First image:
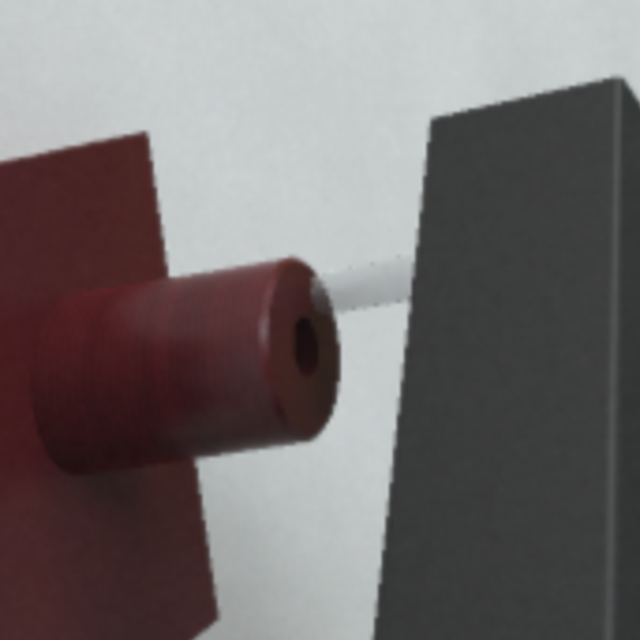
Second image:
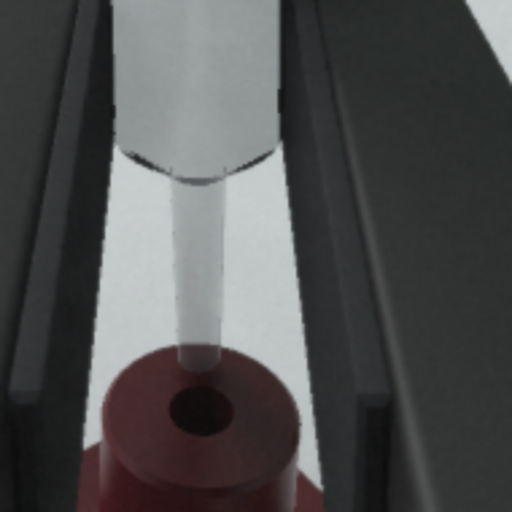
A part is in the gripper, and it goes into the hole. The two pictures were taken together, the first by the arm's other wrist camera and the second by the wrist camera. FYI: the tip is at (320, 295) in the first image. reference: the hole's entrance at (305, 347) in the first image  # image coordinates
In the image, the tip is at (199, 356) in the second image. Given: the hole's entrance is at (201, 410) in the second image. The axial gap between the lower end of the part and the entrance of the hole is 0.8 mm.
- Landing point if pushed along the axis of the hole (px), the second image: (198, 366)
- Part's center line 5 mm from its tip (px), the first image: (382, 282)

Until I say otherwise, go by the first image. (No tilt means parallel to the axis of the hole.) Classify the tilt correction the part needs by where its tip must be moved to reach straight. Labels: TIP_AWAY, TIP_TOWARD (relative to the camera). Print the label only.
TIP_TOWARD

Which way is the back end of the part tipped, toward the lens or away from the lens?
Toward the lens
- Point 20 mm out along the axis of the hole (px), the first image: (569, 304)

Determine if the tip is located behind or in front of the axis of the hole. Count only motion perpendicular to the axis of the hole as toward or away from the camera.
Behind
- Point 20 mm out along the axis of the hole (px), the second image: (218, 134)
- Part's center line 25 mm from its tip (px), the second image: (196, 15)
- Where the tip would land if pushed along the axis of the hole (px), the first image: (311, 296)
